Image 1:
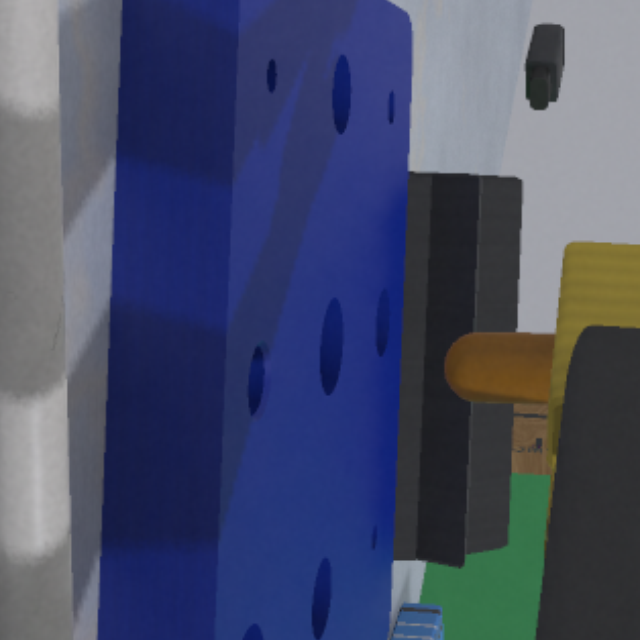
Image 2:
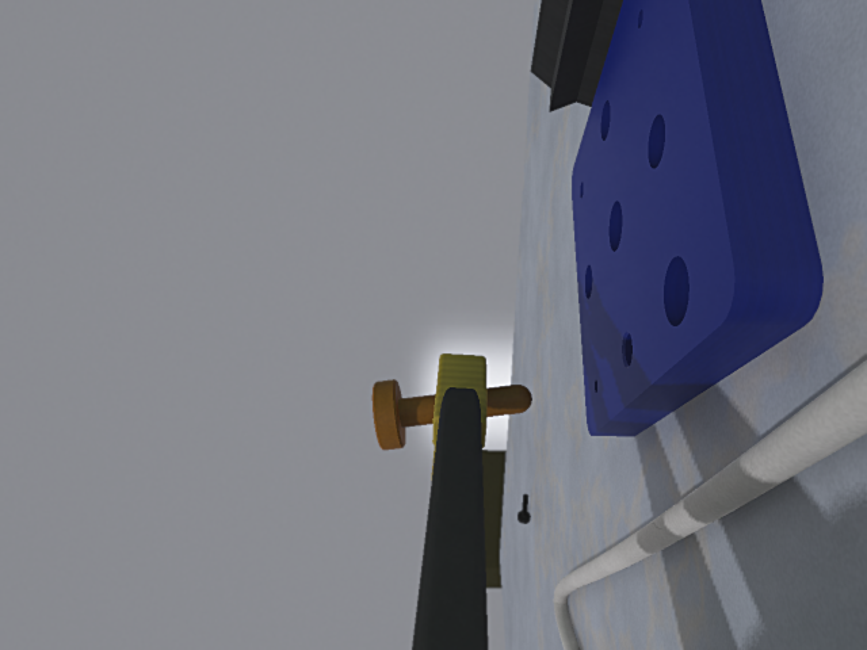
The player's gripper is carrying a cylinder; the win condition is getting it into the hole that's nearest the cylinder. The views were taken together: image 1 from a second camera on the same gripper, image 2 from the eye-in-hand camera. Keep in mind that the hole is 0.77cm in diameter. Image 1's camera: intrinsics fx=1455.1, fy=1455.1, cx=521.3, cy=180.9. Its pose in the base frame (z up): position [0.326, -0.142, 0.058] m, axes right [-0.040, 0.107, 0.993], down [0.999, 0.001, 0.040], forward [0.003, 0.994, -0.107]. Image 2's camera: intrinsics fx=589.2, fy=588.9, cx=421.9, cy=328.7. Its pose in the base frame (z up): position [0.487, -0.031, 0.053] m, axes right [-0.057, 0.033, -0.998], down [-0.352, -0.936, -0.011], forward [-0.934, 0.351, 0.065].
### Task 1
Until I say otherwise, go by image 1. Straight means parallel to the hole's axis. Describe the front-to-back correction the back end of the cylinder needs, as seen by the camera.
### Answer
Leaning away from the camera

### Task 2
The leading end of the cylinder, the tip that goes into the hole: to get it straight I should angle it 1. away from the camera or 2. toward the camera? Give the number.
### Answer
2

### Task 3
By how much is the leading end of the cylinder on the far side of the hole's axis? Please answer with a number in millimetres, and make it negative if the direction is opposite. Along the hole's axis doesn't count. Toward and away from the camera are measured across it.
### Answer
-11.6

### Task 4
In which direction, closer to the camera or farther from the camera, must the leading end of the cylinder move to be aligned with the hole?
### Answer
Farther

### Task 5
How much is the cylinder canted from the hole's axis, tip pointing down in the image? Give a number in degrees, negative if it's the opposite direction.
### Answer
1.6
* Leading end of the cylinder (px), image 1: (446, 366)
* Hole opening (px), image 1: (259, 380)
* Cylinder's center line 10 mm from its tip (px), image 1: (541, 368)
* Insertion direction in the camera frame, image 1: [-0.99, -0.04, 0.11]
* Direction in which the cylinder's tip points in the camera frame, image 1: [-0.97, 0.01, 0.24]
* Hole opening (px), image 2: (627, 349)
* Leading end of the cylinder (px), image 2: (531, 397)
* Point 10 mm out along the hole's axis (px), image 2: (585, 349)
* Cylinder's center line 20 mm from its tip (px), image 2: (450, 407)
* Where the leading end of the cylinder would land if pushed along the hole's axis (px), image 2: (626, 398)
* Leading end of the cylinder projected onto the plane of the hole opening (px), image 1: (230, 354)

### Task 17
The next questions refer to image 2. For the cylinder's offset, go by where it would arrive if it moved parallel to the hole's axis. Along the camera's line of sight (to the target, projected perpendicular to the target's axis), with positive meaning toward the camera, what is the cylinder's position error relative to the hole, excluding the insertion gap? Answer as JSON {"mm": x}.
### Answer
{"mm": -0.9}
